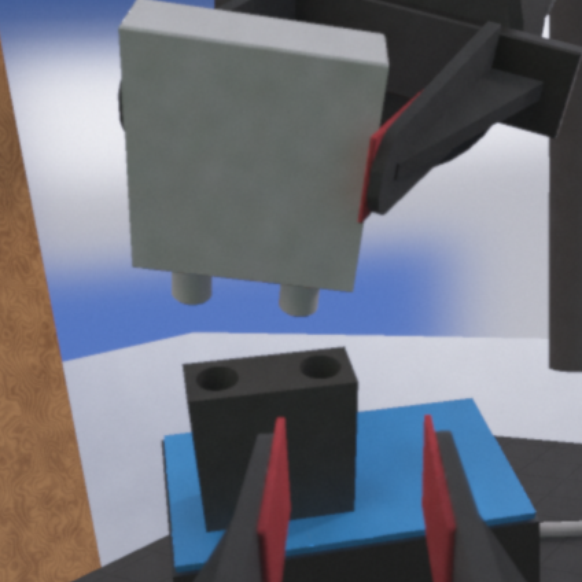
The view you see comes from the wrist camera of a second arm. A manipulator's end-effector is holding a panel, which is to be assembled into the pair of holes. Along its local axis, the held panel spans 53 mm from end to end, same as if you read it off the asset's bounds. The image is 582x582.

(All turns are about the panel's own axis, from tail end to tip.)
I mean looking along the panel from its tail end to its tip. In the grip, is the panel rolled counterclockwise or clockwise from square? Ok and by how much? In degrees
Counterclockwise, 22°
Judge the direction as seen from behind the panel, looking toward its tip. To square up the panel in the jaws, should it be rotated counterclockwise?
No
